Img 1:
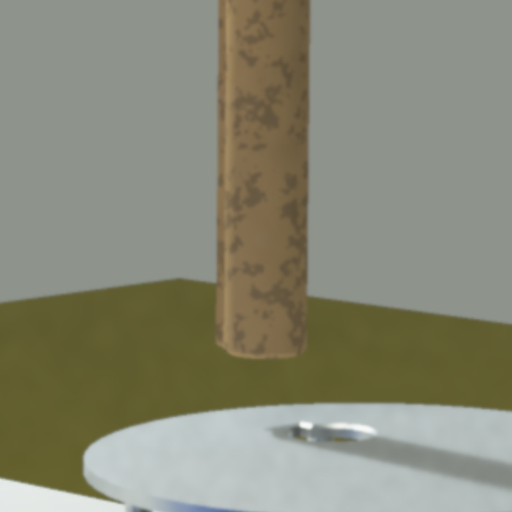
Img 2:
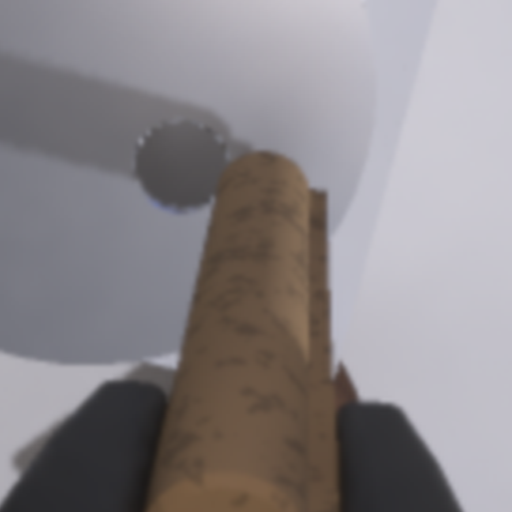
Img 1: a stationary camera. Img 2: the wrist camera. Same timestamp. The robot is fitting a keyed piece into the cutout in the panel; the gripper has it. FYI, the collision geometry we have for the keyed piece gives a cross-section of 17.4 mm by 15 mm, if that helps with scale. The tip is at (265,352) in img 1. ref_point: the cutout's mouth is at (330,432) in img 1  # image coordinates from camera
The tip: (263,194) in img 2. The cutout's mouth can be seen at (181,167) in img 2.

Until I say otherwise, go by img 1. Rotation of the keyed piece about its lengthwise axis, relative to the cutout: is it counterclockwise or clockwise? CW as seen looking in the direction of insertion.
counterclockwise

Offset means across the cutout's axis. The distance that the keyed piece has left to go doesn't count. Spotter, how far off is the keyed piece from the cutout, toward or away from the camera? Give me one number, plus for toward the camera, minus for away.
-8.0 mm

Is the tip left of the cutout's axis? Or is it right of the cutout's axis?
left

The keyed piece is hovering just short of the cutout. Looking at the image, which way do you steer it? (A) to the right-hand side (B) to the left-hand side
A

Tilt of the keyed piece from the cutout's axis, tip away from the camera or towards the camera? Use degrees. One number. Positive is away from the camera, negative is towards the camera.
0
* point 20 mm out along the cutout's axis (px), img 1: (332,321)
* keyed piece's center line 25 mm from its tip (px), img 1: (266,215)
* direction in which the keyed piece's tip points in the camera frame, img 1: [-0.01, 1.00, 0.09]
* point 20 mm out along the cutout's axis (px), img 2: (168,205)
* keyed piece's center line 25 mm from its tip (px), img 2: (257,251)
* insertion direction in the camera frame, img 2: [-0.01, -0.19, 0.98]
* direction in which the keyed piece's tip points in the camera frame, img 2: [-0.01, -0.19, 0.98]
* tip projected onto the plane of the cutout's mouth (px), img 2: (266,169)
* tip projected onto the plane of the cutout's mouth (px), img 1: (264,424)
